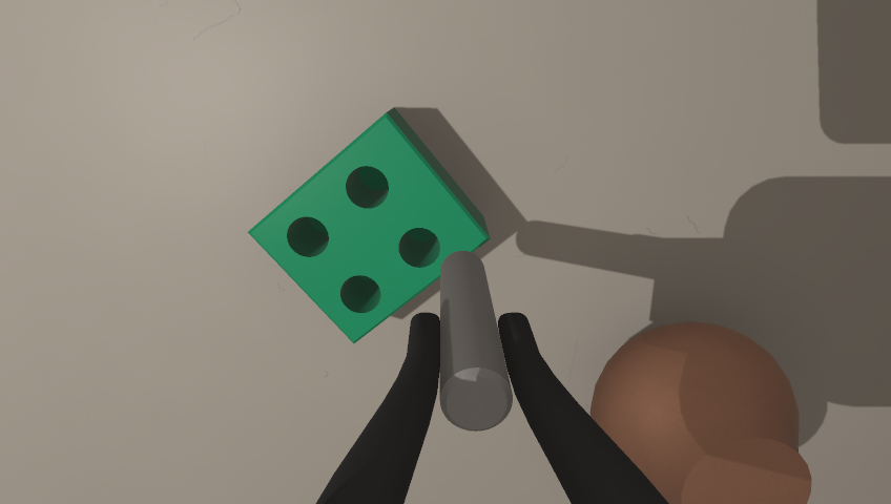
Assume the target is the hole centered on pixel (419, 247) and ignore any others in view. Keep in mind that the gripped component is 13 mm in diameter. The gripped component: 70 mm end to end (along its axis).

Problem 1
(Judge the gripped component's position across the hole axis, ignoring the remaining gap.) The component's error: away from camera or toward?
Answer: Away from the camera.
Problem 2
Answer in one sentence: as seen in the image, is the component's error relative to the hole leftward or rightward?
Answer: Its error is rightward.
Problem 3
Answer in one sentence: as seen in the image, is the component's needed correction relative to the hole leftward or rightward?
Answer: Its needed correction is leftward.
